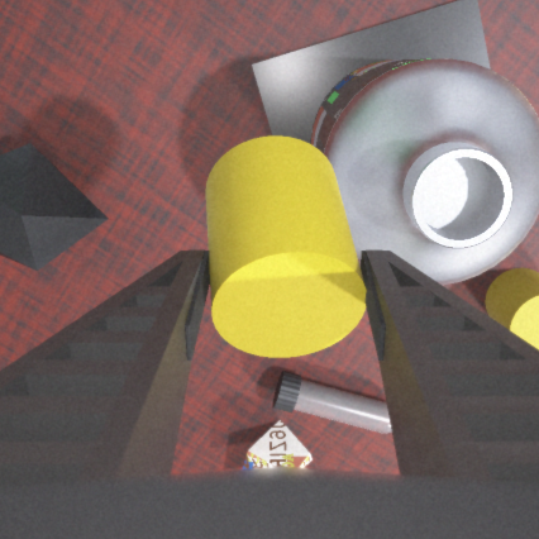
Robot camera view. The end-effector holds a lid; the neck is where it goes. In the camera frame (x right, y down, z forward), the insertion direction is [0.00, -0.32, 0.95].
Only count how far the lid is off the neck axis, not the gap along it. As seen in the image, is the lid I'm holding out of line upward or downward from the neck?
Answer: upward
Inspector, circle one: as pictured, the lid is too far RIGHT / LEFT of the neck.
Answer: Left
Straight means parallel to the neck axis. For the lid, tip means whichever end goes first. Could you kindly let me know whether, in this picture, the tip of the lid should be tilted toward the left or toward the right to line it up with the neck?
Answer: The tip should be tilted toward the right.
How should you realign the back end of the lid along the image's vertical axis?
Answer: Tilt it up
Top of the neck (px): (462, 199)
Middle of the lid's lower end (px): (271, 190)
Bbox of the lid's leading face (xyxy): [205, 135, 335, 239]
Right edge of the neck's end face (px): (513, 199)
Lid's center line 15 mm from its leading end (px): (280, 248)
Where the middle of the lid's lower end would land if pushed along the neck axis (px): (272, 182)
